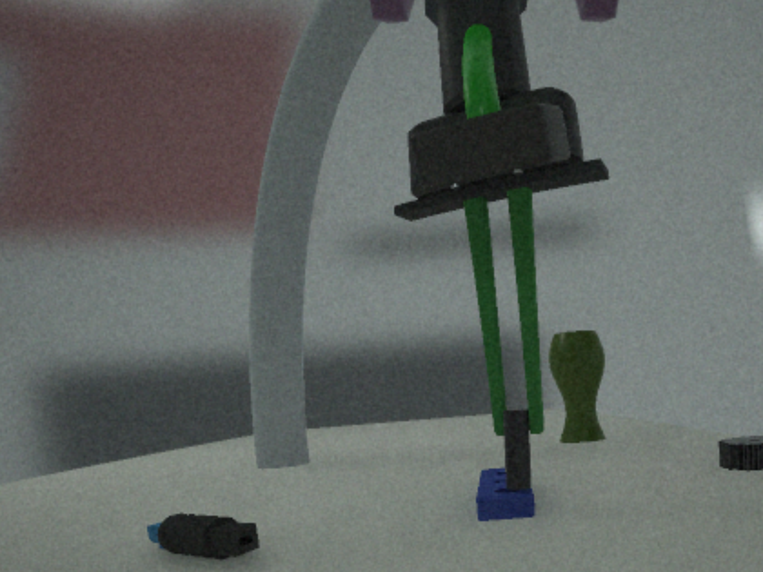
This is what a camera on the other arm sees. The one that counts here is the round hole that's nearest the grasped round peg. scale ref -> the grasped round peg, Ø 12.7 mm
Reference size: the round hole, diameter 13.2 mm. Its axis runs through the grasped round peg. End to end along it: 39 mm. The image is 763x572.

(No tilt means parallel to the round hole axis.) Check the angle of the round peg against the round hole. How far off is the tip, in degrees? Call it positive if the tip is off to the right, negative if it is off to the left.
-2°
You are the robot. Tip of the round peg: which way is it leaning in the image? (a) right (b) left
b
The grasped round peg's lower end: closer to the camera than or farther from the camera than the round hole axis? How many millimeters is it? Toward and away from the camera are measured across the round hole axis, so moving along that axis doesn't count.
Hard to tell from this view: probably between 17.0 mm closer and 5.0 mm farther. A closer look or another angle would help.
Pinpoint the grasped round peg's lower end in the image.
[518, 487]
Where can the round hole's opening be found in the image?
[507, 490]
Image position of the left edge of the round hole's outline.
[494, 491]
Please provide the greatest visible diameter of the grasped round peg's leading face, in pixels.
25
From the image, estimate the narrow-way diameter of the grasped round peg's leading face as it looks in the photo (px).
4
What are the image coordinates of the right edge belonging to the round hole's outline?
[520, 489]
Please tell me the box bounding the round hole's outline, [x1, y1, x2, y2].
[494, 487, 520, 492]
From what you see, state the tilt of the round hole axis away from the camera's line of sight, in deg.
80
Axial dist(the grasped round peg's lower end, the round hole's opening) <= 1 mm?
Yes
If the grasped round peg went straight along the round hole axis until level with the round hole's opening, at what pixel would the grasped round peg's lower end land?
[518, 489]
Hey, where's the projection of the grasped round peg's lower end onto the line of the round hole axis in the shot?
[507, 488]
